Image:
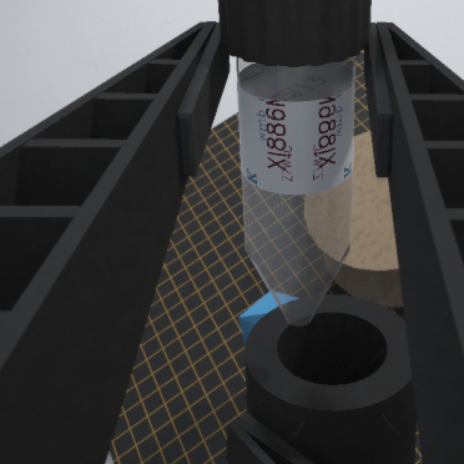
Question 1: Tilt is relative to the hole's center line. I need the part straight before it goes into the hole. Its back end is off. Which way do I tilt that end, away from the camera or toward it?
Away from the camera.
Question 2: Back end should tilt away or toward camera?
away
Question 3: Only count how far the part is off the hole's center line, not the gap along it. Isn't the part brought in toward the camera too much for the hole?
Yes
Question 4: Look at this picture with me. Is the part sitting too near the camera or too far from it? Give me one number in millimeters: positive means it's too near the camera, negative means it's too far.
+5.2 mm
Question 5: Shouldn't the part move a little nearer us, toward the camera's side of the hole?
No
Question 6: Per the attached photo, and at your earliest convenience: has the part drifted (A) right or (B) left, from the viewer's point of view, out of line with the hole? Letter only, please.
B
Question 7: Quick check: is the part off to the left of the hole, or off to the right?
It's off to the left.
